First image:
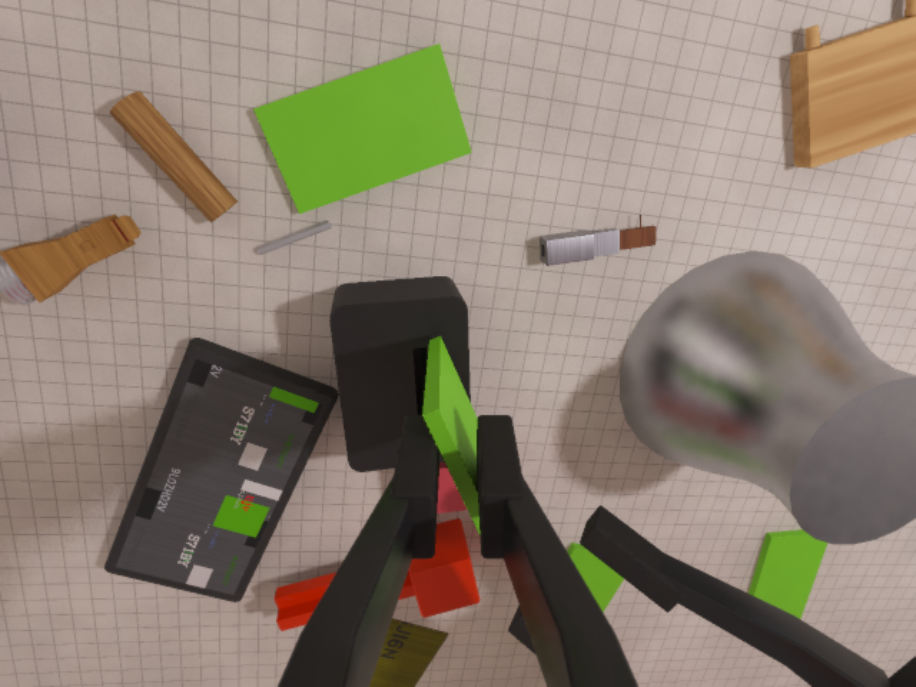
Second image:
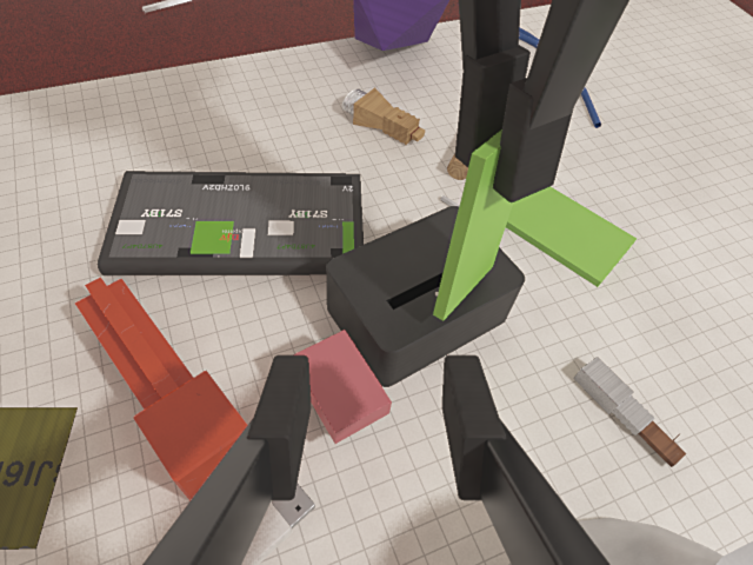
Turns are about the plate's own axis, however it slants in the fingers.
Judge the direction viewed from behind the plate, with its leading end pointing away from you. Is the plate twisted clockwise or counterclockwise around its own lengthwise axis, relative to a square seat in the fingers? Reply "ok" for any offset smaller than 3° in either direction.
counterclockwise
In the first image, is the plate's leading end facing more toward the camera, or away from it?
away
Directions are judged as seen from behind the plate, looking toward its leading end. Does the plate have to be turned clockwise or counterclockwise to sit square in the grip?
clockwise
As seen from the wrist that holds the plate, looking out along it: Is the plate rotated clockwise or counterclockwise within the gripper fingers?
counterclockwise
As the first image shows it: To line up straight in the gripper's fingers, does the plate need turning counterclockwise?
no
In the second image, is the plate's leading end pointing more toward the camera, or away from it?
away
